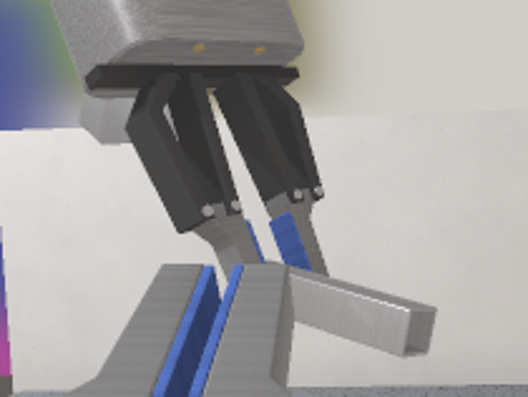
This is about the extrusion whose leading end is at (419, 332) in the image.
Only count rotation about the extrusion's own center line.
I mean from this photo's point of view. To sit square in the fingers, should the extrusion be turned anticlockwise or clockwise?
Anticlockwise

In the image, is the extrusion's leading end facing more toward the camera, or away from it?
Toward

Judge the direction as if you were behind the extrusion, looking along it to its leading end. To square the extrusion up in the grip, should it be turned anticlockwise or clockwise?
Clockwise
